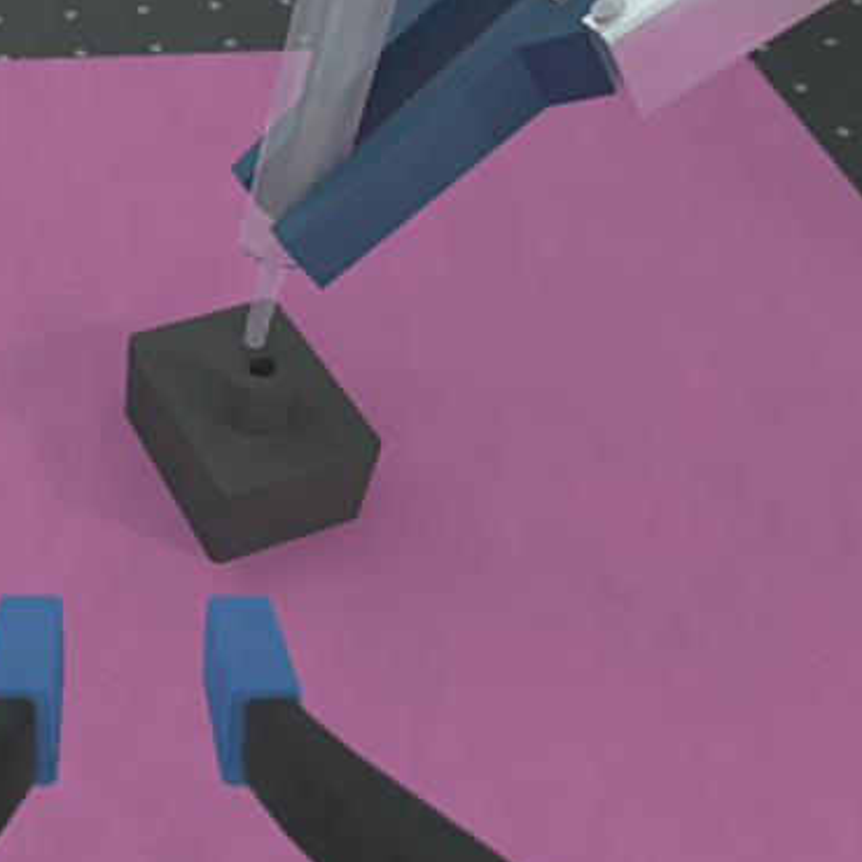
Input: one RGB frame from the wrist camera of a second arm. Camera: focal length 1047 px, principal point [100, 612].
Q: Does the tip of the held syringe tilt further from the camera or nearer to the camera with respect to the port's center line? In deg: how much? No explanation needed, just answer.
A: Nearer, 8°
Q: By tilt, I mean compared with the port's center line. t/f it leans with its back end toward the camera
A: false
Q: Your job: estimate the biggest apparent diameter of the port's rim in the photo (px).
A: 30 px
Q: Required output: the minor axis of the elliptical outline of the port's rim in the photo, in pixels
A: 20 px
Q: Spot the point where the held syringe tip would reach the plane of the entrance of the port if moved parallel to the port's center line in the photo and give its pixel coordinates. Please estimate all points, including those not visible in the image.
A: [251, 350]
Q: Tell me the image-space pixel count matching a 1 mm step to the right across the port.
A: 4.7
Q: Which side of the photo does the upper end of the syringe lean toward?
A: The right.
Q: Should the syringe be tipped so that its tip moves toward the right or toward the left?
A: Its tip should move toward the right.
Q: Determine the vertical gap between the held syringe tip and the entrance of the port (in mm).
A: 2.1 mm
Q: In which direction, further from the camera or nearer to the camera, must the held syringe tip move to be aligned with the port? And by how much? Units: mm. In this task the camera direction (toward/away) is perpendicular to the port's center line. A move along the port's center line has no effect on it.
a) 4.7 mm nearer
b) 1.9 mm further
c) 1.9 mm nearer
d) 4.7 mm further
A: a
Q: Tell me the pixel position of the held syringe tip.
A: [252, 342]
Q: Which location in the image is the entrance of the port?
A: [261, 366]
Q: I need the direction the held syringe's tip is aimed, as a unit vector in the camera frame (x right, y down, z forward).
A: [-0.12, 0.65, 0.75]
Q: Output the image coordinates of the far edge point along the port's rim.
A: [262, 357]
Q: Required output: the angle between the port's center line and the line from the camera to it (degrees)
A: 48°
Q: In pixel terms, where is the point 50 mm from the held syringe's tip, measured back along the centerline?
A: [316, 109]
